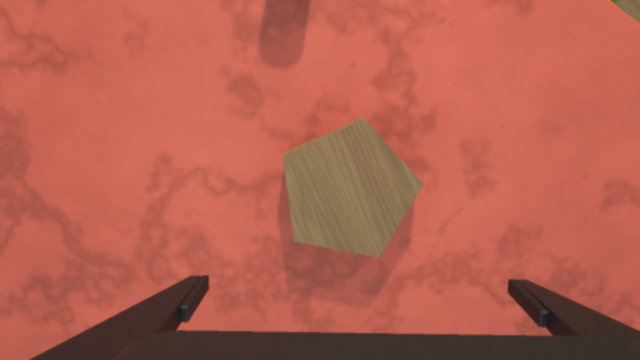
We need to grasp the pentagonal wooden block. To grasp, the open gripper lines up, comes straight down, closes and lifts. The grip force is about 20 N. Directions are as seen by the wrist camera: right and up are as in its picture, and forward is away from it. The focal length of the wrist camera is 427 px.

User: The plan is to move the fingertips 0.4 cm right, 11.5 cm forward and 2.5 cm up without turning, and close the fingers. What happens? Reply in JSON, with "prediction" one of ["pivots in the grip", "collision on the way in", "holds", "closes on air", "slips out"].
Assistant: {"prediction": "holds"}

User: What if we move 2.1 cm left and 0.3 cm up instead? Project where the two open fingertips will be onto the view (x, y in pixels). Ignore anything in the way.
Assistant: (145, 272) and (442, 275)

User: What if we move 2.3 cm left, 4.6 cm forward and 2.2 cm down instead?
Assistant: (183, 306) and (406, 309)

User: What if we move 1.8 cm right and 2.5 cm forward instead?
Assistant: (273, 266) and (527, 269)
